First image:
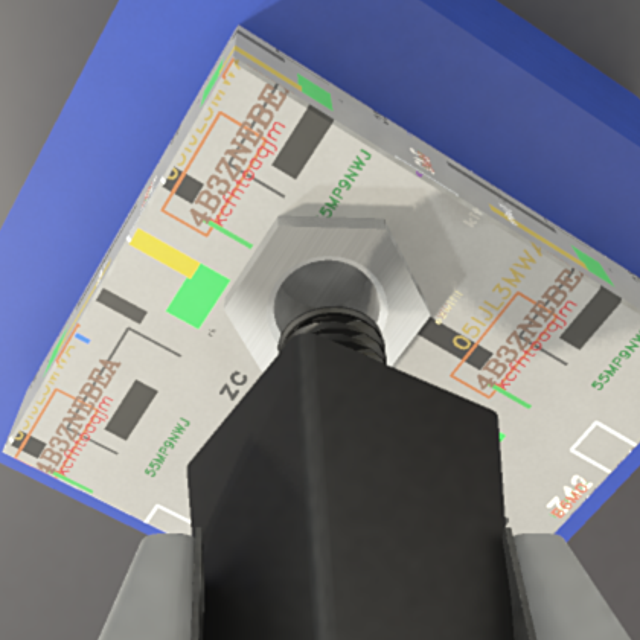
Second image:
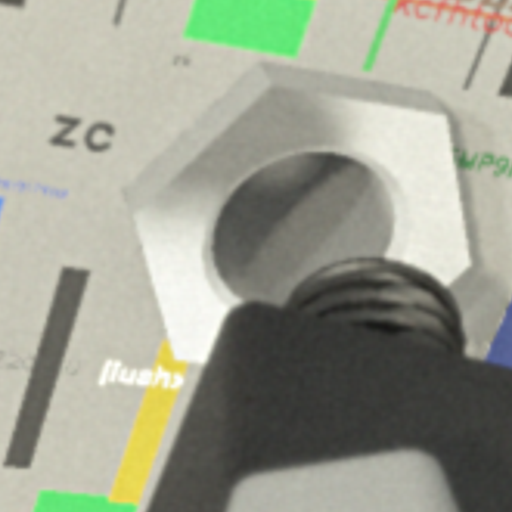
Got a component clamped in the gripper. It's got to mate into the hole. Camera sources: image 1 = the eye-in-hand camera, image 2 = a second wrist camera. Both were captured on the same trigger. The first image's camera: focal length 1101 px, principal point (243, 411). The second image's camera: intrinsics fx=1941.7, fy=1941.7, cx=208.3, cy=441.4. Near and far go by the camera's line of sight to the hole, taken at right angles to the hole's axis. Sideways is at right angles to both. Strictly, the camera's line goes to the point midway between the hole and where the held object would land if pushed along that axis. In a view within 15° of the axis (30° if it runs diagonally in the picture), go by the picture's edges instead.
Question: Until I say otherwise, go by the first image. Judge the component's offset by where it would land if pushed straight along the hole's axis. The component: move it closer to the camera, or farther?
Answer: Farther
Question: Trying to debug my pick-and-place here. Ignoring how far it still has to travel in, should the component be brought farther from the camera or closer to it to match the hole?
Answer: Farther
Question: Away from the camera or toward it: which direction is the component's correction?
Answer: Away from the camera.
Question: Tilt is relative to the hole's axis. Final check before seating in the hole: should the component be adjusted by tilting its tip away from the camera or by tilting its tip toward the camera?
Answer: It should be adjusted by tilting its tip 17° away from the camera.
